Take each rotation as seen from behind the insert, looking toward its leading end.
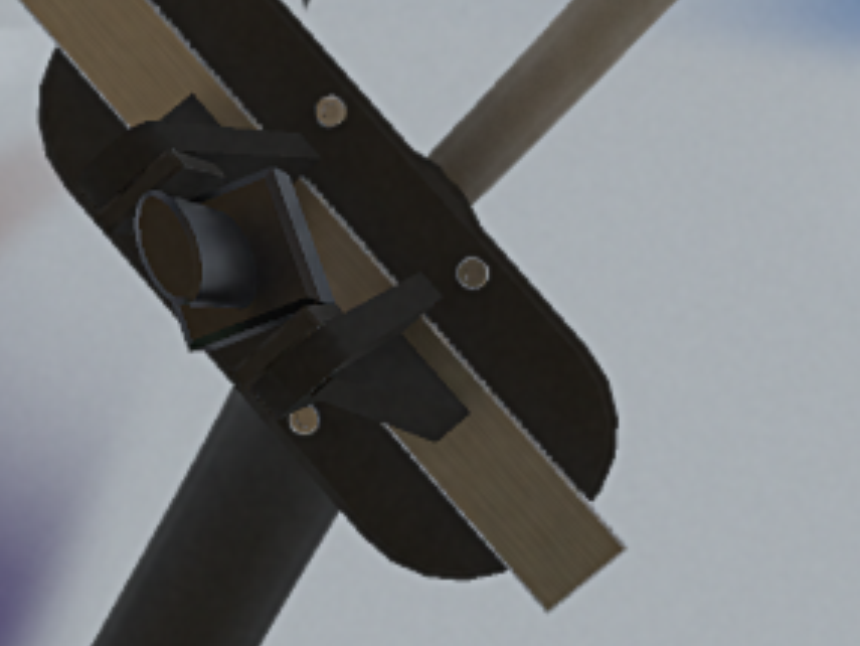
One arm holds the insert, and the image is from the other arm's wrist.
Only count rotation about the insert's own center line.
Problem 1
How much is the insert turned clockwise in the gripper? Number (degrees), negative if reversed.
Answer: -20
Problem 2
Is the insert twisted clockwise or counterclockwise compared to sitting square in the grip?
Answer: Counterclockwise
